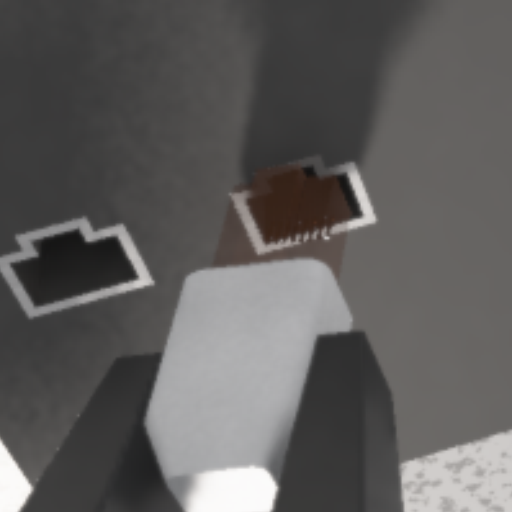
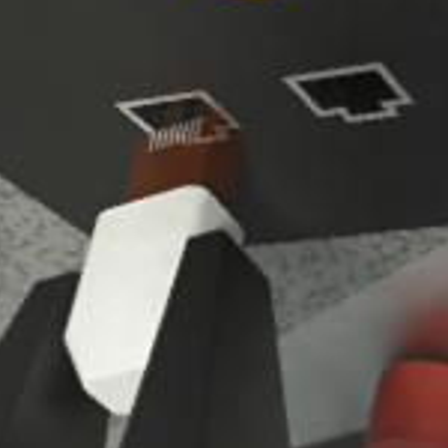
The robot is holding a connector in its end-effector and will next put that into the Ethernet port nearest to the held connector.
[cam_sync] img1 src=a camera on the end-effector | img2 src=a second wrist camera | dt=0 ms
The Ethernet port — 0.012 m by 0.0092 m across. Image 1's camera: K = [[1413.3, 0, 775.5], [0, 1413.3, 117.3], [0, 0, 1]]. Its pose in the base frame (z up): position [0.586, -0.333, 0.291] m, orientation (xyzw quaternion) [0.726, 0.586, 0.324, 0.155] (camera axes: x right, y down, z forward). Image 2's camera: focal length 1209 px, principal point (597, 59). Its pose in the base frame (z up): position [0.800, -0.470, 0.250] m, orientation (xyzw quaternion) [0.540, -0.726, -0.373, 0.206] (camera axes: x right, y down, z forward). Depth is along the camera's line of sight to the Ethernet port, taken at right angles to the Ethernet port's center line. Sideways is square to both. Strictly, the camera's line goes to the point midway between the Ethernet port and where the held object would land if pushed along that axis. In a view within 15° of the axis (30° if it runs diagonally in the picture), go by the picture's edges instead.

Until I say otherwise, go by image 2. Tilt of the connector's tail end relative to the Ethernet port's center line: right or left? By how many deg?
right, 4°
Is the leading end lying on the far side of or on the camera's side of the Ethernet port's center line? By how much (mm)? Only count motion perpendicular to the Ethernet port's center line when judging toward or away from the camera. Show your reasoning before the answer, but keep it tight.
Image 2: leading end at (191, 137), Ethernet port at (178, 115)
Image 1: leading end at (293, 197), Ethernet port at (305, 208)
Let g be the gap along the axis, d the offset away from image 2's camera, and s the offset to the right in image 2
s ≈ 2.4 mm
In image 2 it looks 2.5 mm out along the axis: 0.88 g + 0.48 d = 2.5
In image 1 it looks -1.3 mm out along the axis: 0.59 g - 0.72 d - 0.37 s = -1.3
Solving: g = 1.7 mm, d = 2.0 mm
Answer: far side, 2.0 mm
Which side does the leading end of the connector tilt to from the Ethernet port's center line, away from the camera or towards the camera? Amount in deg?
away, 14°
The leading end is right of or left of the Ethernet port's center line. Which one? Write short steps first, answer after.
Leading end at (191, 137), Ethernet port at (178, 115)
Gap along the axis ≈ 1.7 mm
Pushed straight in, it lands at (194, 127)
Its miss has a component of 18.6 px right
Scale that way ≈ 7.63 px/mm
Offset = 18.6 / 7.63 = 2.4 mm
Answer: right
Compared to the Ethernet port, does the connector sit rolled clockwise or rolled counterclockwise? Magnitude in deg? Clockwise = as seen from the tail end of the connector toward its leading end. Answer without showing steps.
clockwise, 2°
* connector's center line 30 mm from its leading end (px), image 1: (245, 412)
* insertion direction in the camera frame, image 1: [-0.28, -0.54, 0.80]
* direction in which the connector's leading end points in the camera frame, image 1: [-0.08, -0.68, 0.73]
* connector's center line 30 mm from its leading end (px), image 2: (151, 321)
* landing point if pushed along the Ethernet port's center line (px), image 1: (293, 188)
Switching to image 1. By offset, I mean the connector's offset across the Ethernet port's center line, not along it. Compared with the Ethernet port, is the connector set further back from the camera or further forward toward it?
Further forward
